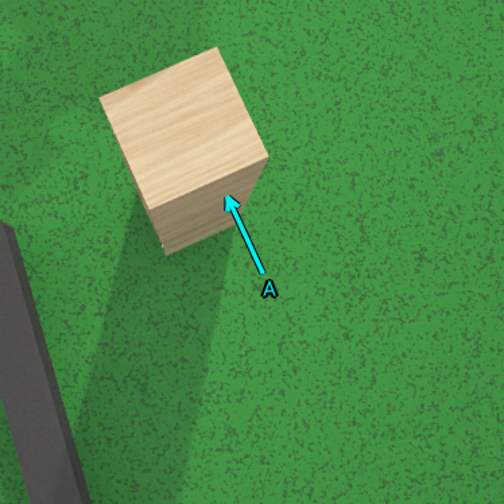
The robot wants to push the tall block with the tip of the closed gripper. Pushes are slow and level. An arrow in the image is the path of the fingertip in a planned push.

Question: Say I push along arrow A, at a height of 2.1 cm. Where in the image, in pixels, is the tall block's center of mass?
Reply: [185, 177]

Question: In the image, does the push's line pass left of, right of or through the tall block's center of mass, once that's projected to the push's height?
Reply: Right of it

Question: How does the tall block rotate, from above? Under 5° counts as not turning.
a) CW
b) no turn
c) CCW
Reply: c
